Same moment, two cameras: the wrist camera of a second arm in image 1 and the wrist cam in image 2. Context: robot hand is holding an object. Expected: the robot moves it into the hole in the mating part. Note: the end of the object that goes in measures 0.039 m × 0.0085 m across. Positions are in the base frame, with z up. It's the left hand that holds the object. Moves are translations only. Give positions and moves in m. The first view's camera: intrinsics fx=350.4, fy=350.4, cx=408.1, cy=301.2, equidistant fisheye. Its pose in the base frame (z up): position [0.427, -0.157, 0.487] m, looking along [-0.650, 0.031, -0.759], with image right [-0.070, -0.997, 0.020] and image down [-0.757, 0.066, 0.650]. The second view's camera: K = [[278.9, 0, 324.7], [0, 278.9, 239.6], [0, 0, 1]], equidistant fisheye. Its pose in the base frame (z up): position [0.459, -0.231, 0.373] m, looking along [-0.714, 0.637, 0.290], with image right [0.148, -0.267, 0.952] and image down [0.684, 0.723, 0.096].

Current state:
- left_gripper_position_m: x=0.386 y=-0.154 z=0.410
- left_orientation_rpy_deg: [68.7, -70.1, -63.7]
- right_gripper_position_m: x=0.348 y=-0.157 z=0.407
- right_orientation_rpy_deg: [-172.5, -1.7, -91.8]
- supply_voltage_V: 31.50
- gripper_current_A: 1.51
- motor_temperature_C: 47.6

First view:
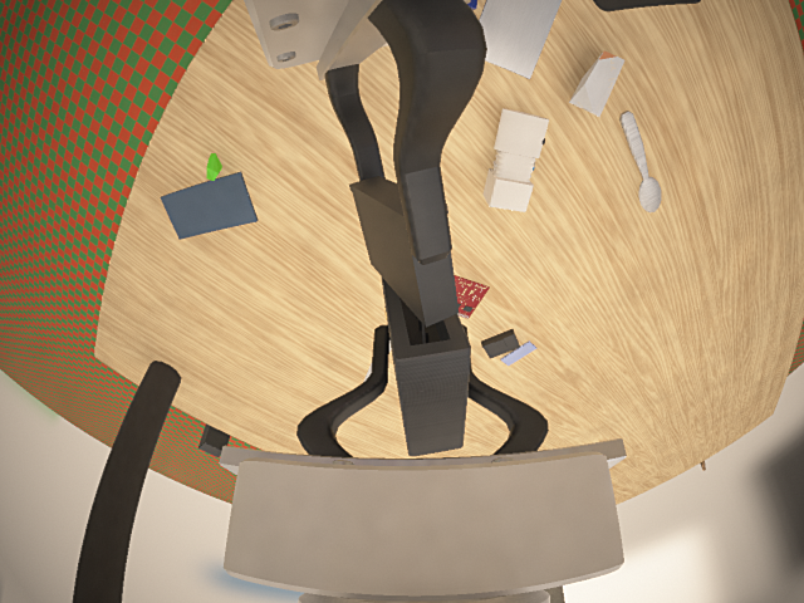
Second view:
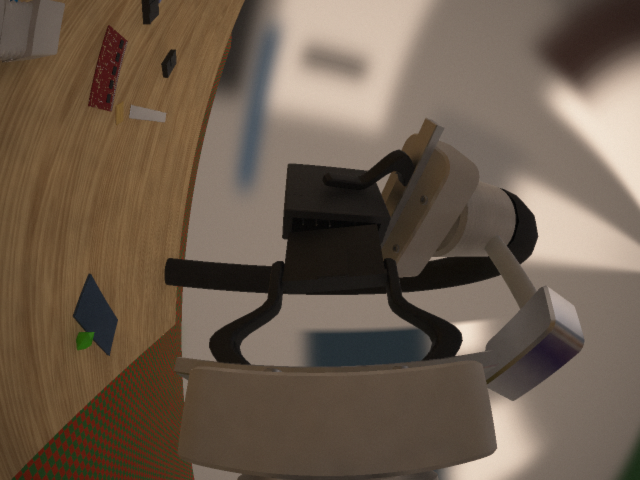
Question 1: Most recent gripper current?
1.51 A

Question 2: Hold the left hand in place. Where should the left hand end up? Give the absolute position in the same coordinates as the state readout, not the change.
x=0.386 y=-0.154 z=0.410
